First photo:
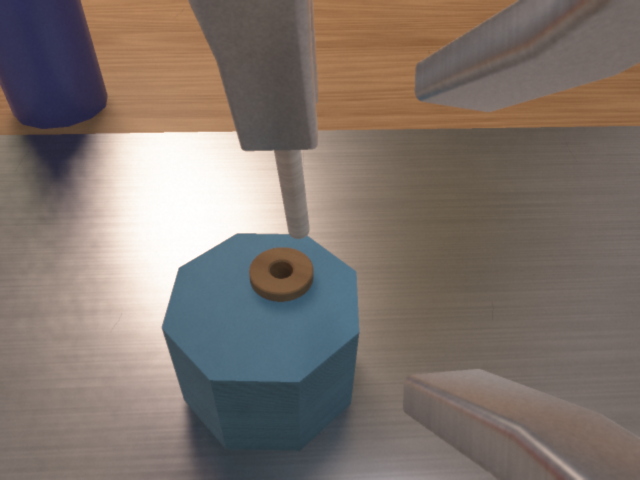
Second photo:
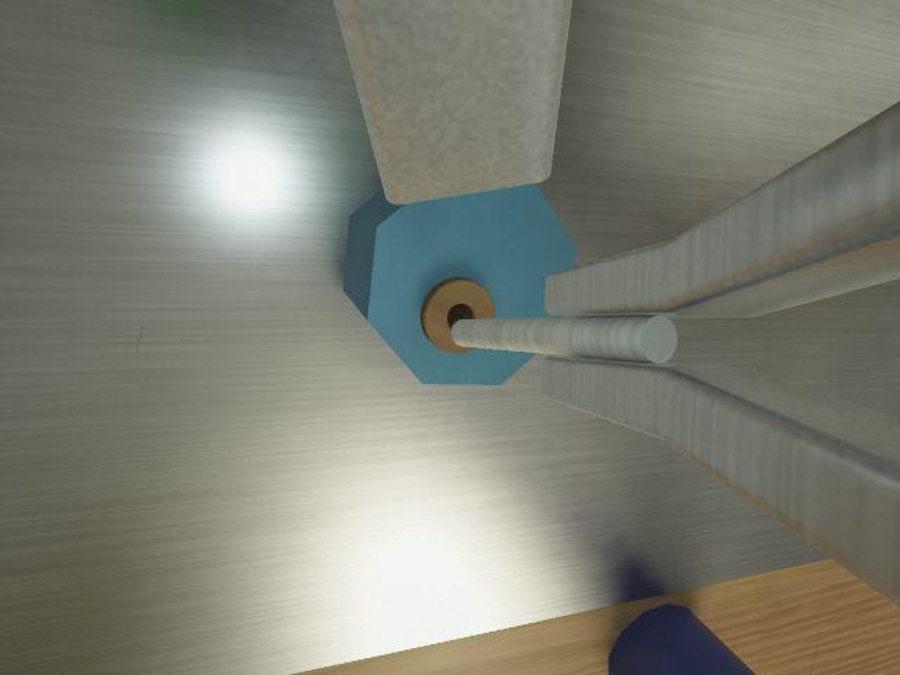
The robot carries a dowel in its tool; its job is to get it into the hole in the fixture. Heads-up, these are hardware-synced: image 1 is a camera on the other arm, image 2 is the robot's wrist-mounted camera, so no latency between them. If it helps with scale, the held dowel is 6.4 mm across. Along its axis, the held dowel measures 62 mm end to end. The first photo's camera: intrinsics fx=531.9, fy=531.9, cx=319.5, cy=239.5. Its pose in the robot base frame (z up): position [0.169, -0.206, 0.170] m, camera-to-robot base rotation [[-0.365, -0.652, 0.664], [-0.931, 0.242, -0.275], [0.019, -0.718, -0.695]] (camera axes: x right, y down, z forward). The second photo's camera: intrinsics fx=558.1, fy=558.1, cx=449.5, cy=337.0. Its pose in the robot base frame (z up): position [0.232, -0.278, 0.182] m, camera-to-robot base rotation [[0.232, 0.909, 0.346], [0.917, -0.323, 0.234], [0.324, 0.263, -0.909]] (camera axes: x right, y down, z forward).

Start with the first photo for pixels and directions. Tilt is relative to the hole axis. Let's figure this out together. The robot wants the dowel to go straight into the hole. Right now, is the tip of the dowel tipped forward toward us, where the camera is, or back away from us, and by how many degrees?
Back away from us, 14 degrees.
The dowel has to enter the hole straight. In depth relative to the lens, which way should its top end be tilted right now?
Away from the lens
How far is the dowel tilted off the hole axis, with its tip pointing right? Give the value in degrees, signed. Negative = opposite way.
4
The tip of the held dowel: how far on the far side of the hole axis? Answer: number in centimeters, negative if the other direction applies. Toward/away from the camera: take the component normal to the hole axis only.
-0.05
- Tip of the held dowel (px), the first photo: (298,229)
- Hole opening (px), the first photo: (281,269)
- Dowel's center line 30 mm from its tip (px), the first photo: (289,163)
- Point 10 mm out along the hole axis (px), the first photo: (280,246)
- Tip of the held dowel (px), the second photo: (463,332)
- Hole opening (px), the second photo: (460,317)
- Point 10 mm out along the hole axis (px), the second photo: (474,326)
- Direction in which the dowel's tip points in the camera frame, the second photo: [-0.40, -0.02, 0.92]
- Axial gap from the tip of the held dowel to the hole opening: 1.72 cm
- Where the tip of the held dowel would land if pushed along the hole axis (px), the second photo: (440,316)
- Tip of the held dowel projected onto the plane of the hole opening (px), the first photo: (299,269)
